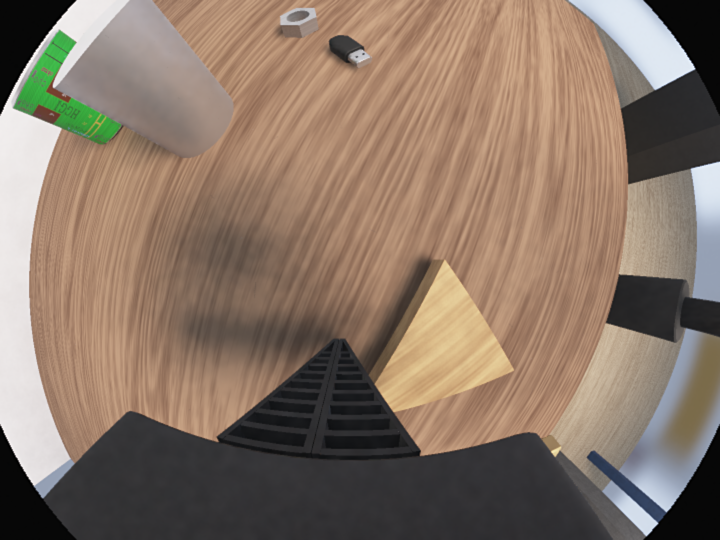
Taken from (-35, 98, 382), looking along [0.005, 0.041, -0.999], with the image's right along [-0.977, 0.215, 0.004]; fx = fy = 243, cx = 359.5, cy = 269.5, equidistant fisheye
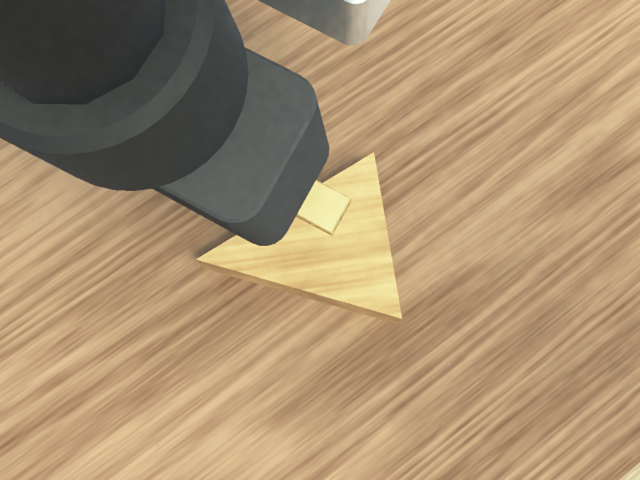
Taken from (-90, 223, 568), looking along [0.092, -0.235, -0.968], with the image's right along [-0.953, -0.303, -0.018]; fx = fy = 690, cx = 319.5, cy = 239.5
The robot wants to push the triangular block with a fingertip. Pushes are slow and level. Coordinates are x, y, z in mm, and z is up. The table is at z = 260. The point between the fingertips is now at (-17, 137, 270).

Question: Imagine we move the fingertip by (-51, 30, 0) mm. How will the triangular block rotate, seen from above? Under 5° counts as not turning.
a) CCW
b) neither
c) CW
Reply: a

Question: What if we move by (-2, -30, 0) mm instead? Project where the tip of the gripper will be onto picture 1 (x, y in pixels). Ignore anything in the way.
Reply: (330, 285)
